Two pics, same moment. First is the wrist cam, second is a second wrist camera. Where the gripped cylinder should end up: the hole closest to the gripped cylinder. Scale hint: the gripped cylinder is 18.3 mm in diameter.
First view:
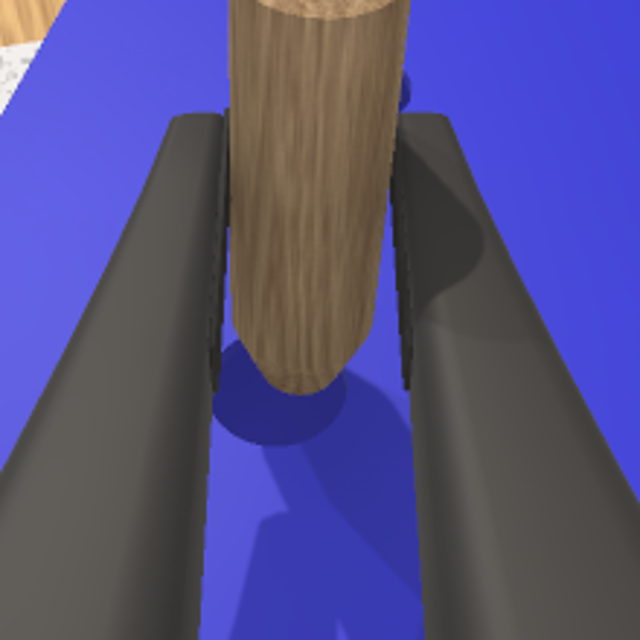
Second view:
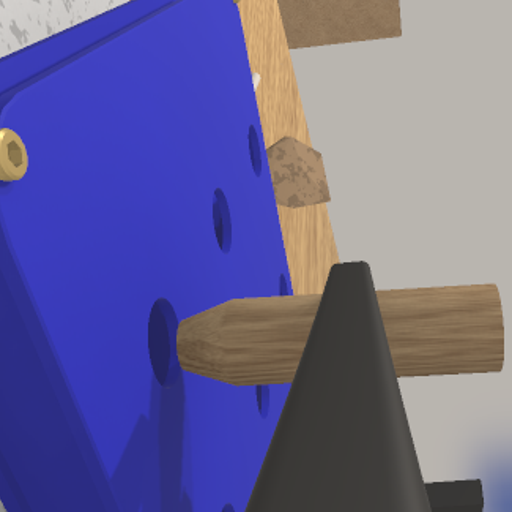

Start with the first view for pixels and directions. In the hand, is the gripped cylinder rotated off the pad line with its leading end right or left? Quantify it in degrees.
Left, 2 deg
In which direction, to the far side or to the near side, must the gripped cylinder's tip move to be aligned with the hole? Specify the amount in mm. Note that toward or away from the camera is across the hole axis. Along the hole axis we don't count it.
Near side, 2 mm
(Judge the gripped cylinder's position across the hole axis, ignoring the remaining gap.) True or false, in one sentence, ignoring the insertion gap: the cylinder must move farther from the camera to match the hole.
False, it must not move farther from the camera.
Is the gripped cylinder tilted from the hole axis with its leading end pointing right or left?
Left
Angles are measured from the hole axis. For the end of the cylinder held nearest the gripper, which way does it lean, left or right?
right
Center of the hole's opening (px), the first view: [277, 385]
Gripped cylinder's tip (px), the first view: [299, 361]
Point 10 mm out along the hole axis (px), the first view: [275, 339]
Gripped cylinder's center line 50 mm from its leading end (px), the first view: [315, 80]
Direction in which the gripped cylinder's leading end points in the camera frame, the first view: [-0.05, 0.74, 0.68]
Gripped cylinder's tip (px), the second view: [184, 345]
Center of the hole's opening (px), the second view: [165, 342]
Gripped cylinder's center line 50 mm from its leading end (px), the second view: [420, 331]
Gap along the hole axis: 3 mm
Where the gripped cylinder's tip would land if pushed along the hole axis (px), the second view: [172, 346]
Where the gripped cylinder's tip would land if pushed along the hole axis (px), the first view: [299, 373]
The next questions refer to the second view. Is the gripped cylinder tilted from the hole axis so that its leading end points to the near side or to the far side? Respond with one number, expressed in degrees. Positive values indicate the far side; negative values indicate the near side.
-2
